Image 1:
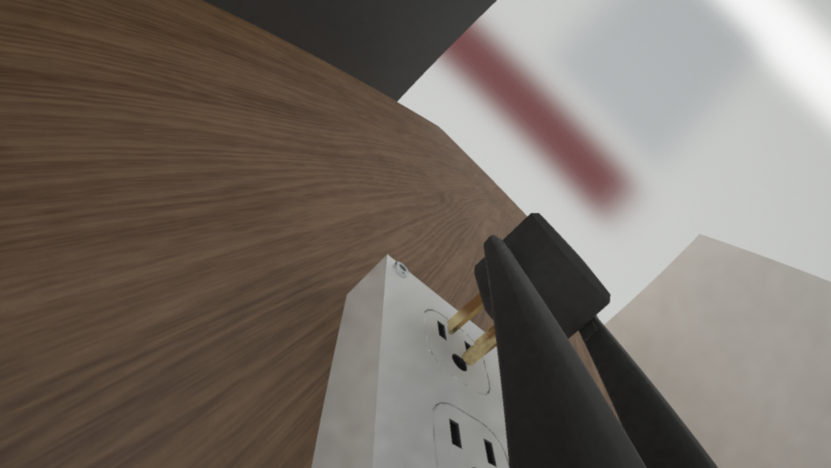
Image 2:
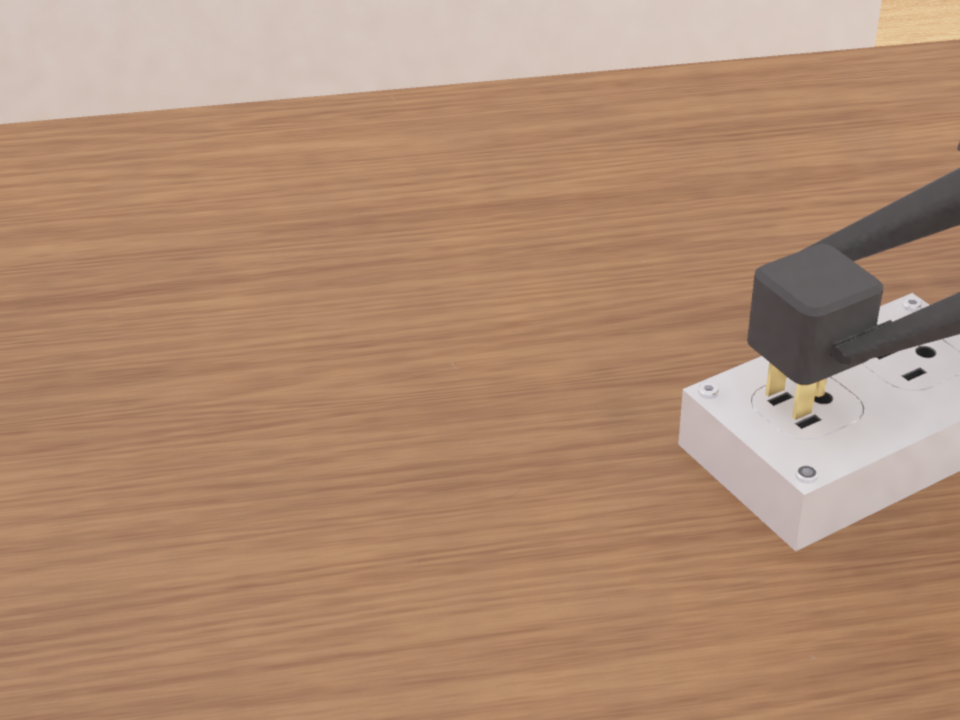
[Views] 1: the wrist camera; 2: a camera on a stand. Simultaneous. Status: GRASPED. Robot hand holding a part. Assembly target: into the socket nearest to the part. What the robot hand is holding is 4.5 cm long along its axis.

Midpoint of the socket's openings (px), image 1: (457, 350)
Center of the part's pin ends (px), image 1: (463, 348)
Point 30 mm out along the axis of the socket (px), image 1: (530, 288)
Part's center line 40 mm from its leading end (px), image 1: (561, 264)
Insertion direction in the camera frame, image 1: [-0.68, 0.68, 0.27]
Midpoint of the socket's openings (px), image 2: (807, 404)
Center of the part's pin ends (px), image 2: (801, 399)
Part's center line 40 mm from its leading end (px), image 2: (817, 290)
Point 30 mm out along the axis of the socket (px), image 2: (819, 324)
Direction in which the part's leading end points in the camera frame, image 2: [0.02, 0.79, 0.61]
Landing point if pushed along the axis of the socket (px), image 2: (801, 402)
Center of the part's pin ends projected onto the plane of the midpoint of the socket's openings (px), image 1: (460, 351)

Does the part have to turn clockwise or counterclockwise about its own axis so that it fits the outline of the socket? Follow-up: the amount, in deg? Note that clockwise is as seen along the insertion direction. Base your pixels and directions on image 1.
Counterclockwise, 1°

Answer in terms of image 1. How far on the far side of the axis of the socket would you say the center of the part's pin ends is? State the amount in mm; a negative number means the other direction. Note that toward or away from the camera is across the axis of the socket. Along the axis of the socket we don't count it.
1.8
